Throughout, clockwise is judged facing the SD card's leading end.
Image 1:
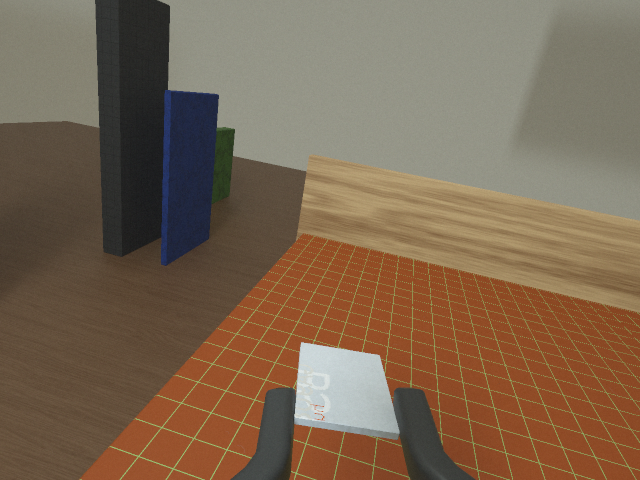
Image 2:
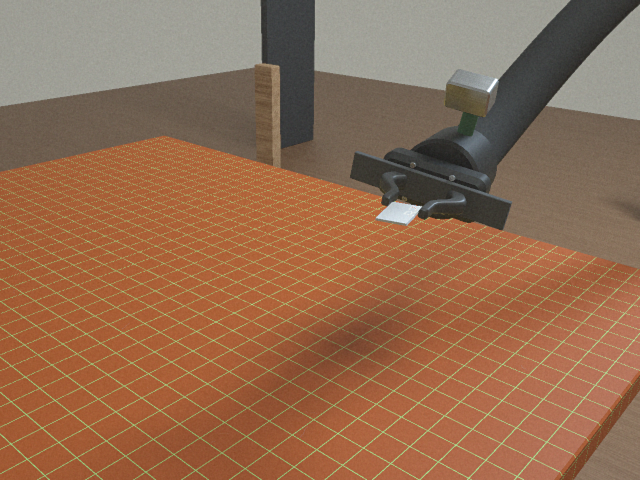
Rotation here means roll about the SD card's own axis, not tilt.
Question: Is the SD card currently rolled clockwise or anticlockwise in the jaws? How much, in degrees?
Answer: anticlockwise, 10.4°
